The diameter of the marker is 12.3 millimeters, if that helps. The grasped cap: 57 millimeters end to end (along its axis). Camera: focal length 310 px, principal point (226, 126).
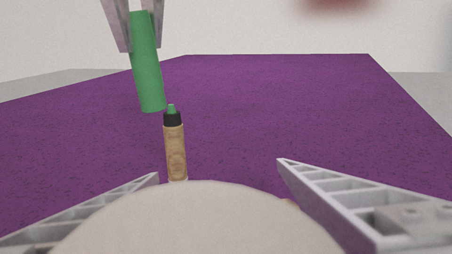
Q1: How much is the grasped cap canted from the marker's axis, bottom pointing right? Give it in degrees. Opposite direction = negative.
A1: 5
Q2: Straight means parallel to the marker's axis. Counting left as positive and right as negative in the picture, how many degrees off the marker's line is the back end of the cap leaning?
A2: 5°
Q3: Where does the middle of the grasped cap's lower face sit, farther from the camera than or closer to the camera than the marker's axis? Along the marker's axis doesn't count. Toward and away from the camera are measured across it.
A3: closer
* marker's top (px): (170, 104)
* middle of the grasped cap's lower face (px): (154, 109)
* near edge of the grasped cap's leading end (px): (154, 112)
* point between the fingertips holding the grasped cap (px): (141, 50)
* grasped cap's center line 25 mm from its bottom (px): (145, 68)
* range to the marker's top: 20.6 cm
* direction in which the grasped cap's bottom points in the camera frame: [0.13, 0.93, 0.35]
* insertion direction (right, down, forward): [0.04, 0.95, 0.32]
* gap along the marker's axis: 0.9 mm
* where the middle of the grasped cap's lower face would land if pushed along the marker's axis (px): (154, 110)
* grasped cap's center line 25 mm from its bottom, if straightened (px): (149, 68)
